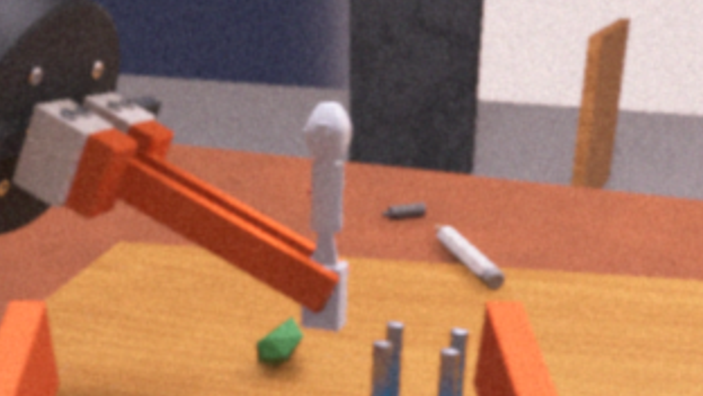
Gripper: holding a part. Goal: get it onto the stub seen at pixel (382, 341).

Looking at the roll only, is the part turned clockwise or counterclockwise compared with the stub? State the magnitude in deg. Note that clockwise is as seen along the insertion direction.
1 degree clockwise
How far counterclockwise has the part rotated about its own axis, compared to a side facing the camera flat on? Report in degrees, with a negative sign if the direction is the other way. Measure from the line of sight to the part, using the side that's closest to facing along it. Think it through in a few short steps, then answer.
Across its leading end, its midline runs from (304, 323) to (342, 327)
Square to the camera, that would run from (303, 325) to (343, 326)
So it's rolled about 17° clockwise
Final answer: -17
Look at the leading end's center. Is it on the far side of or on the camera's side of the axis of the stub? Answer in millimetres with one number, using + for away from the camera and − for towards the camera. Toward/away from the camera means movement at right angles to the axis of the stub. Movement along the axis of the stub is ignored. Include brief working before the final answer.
Leading end at (323, 325), stub at (382, 341)
Gap along the axis ≈ 0.1 mm
Pushed straight on, it lands at (323, 326)
Its miss has a component of 13.5 px away from the camera
Scale that way ≈ 1.12 px/mm
Offset = 13.5 / 1.12 = 12.1 mm
Final answer: 12.1
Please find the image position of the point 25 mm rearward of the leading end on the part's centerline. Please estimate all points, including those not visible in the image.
(325, 243)
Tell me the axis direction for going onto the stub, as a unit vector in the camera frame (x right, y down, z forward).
[0.00, 0.94, 0.35]
